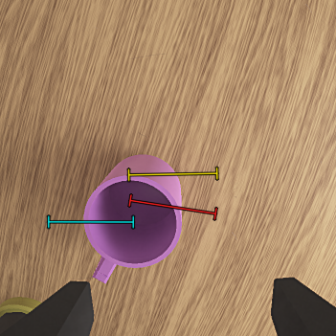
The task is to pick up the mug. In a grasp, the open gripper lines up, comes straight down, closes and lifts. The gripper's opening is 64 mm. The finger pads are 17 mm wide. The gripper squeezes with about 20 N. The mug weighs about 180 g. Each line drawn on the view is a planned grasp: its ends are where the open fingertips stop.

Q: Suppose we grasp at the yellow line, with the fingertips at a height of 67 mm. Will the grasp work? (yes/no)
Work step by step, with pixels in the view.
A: Open fingertips: (128, 174) and (217, 173)
Way in: a finger hits the mug at (122, 180).
Answer: no
